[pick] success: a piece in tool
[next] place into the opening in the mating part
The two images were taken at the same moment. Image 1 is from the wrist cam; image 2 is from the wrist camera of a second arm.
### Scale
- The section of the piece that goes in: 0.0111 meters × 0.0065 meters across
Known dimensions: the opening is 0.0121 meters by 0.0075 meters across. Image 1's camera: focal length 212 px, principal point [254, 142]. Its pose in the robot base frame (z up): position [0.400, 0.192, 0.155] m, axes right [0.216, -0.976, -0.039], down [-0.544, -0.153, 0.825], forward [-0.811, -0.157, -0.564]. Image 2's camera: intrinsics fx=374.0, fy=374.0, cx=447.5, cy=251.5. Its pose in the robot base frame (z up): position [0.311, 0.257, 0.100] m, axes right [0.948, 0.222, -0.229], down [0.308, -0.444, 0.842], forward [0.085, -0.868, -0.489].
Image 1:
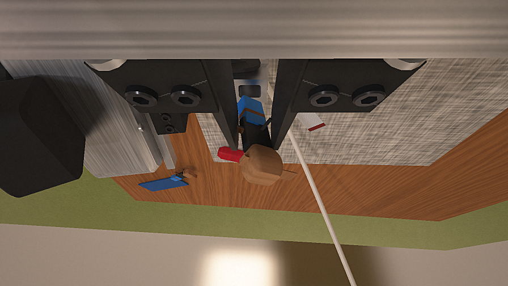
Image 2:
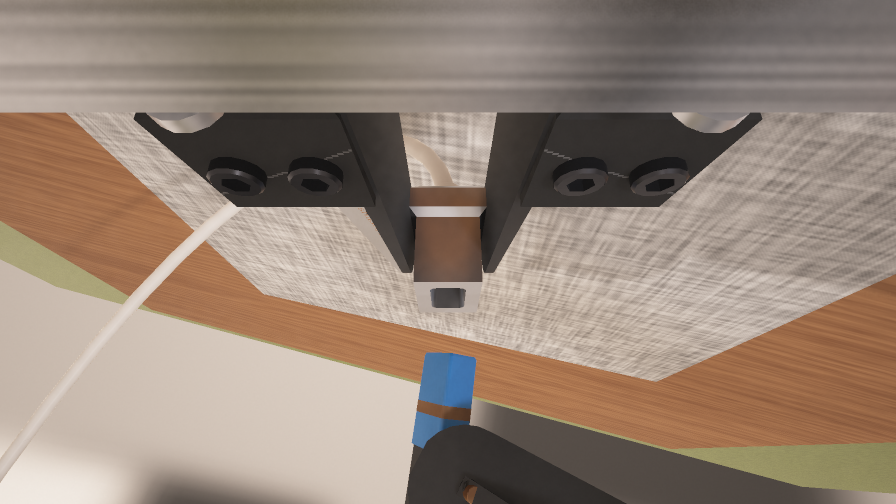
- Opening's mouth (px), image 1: [249, 91]
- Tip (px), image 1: [249, 103]
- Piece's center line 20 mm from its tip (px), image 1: [255, 132]
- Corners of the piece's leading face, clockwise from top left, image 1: [243, 94], [261, 102], [254, 110], [237, 103]
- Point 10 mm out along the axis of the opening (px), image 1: [249, 101]
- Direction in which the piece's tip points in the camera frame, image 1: [-0.14, -0.76, 0.63]
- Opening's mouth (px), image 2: [448, 298]
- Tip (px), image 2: [450, 355]
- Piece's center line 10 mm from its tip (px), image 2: [443, 407]
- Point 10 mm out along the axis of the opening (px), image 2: [448, 343]
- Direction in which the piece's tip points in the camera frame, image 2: [0.14, -0.93, 0.33]
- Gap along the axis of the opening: 12.3 mm
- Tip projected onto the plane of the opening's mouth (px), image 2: [449, 298]
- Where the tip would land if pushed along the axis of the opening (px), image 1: [249, 90]
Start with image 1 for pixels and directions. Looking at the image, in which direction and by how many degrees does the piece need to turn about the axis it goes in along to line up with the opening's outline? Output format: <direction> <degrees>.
counterclockwise 32
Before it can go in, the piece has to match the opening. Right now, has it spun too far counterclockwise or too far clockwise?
clockwise
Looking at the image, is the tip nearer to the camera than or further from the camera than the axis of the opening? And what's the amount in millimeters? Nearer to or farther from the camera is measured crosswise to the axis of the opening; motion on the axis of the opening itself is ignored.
Nearer, 0.4 mm
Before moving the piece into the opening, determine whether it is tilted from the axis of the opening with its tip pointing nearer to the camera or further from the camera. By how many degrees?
Nearer, 7 degrees
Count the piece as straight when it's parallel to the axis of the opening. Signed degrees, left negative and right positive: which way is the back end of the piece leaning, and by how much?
+9°
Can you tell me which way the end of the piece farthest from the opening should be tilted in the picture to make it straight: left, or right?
Left
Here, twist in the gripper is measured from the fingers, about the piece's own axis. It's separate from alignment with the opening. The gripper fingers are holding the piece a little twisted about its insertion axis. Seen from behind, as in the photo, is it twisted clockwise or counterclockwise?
Clockwise
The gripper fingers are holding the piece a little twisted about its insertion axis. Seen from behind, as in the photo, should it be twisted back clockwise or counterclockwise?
Counterclockwise
